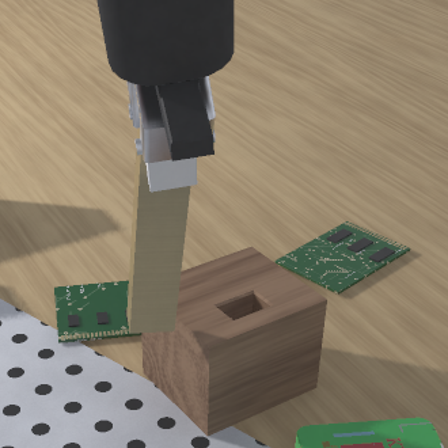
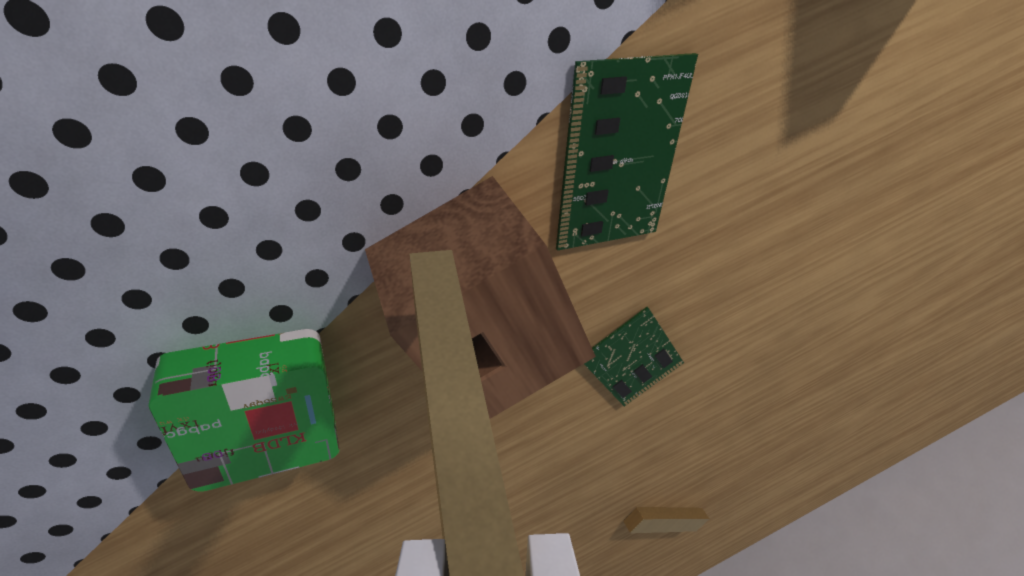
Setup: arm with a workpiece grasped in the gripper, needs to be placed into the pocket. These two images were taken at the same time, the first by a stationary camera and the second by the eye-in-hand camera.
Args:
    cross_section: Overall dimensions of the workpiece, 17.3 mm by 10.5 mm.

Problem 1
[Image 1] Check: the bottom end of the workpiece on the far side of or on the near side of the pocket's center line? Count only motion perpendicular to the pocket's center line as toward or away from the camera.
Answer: Near side
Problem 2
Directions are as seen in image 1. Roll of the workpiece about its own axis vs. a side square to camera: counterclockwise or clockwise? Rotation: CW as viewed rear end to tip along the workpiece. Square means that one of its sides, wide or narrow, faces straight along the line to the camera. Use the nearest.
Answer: Counterclockwise
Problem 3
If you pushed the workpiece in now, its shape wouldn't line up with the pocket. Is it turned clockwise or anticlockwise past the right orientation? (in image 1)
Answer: It's turned clockwise past it.
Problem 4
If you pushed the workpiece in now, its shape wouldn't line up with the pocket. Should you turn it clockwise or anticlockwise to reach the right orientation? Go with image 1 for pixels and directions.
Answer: Turn it anticlockwise.
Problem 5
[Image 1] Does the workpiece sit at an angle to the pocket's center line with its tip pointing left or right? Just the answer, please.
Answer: Left
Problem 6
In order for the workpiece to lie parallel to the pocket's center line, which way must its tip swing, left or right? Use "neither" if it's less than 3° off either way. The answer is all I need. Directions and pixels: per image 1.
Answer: Right
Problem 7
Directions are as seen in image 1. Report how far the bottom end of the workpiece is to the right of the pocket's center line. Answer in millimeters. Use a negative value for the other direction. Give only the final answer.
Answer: -36.8
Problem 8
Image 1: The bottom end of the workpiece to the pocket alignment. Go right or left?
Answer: Right
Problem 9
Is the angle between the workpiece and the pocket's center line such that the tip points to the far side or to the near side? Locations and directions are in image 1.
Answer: Far side
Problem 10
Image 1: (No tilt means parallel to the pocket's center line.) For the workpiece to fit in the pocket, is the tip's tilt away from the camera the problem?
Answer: Yes
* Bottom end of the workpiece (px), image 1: (150, 323)
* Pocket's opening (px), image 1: (243, 304)
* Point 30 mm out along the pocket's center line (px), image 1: (247, 239)
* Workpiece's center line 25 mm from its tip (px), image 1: (154, 273)
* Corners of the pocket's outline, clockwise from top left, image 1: (217, 305), (253, 291), (270, 304), (233, 318)
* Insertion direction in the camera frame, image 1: [0.02, 0.77, 0.64]
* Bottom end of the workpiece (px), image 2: (432, 277)
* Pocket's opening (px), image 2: (477, 360)
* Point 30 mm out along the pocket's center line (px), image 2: (510, 434)
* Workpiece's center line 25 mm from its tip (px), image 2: (444, 348)
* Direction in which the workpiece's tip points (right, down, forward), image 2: [-0.22, -0.66, 0.72]
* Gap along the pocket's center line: 4.7 mm
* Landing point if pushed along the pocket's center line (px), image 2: (427, 267)
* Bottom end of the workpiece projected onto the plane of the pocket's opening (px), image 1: (150, 333)
